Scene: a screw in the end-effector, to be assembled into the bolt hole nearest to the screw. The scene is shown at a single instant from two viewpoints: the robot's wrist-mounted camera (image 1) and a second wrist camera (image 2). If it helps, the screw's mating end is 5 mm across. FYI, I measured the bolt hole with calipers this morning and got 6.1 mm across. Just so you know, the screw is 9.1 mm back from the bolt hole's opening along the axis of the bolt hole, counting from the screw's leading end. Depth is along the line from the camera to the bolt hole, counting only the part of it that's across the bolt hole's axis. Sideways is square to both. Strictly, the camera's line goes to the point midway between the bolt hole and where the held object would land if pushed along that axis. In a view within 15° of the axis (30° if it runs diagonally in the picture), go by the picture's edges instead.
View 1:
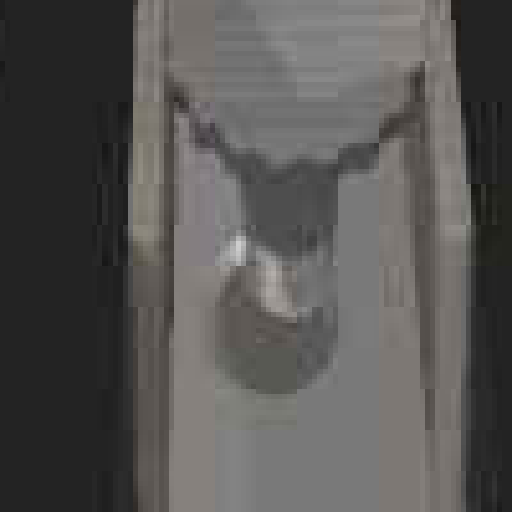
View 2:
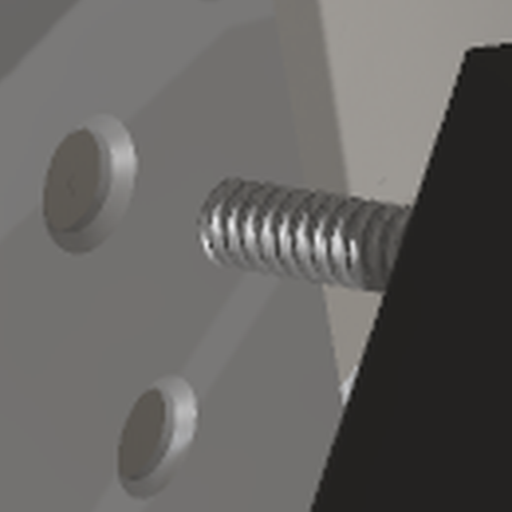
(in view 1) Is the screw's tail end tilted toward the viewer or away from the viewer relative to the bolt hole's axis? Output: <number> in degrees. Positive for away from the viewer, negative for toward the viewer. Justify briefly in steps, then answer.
Leading end at [288, 267]
30 mm back along its center line: [293, 68]
If it were straight, that would be at [368, 68]
The difference has a component of 35.5 px toward the viewer
At about 22.88 px/mm, that's 35.5 / 22.88 = 1.6 mm
Its tail end leans asin(1.6 / 30) = 3° that way, so its leading end points away from the viewer
Final answer: -3
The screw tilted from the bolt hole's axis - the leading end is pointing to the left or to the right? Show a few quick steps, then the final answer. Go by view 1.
Leading end at [288, 267]
30 mm back along its center line: [293, 68]
If it were straight, that would be at [368, 68]
The difference has a component of 70.4 px to the left
At about 22.51 px/mm, that's 70.4 / 22.51 = 3.1 mm
Its tail end leans asin(3.1 / 30) = 6° that way, so its leading end points to the right
Final answer: Right
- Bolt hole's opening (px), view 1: [270, 311]
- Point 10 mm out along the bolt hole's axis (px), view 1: [292, 256]
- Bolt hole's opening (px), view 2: [90, 184]
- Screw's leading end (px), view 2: [224, 221]
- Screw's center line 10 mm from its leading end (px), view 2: [380, 247]
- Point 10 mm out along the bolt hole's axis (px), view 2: [241, 224]
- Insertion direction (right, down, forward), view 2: [-0.92, -0.24, 0.31]
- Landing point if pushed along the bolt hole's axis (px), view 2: [87, 185]
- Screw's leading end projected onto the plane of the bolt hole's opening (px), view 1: [268, 316]
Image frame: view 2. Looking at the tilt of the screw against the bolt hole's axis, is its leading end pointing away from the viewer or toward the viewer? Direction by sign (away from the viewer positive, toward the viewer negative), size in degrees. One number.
5
